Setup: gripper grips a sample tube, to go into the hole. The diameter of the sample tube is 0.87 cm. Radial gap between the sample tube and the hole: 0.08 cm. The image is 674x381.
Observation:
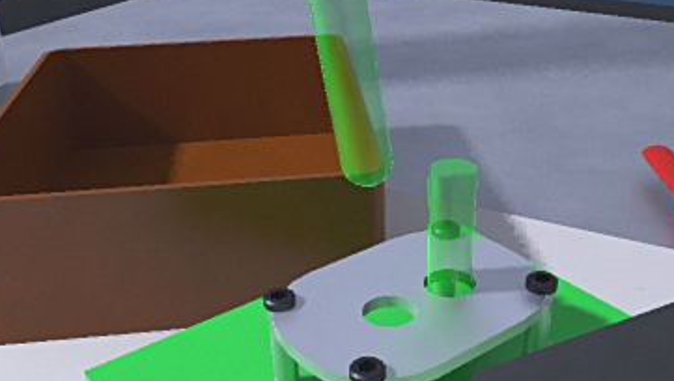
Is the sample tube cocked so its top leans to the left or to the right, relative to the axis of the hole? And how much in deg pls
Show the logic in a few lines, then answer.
Tip at (370, 183)
20 mm back along its center line: (350, 70)
If it were straight, that would be at (368, 69)
The difference has a component of 18.1 px to the left
At about 6.32 px/mm, that's 18.1 / 6.32 = 2.9 mm
Its top leans asin(2.9 / 20) = 8° that way, so its tip points to the right
Answer: left, 8°

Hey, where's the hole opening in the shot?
(389, 310)

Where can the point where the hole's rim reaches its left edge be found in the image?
(361, 311)

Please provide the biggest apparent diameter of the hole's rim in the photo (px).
55 px

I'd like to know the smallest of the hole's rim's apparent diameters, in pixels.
31 px

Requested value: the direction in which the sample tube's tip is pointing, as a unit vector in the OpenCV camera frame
[0.16, 0.86, 0.49]

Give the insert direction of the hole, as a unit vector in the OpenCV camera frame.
[0.02, 0.86, 0.51]

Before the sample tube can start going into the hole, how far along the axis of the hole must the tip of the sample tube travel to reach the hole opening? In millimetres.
26.2 mm

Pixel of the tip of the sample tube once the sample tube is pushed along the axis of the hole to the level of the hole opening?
(374, 309)
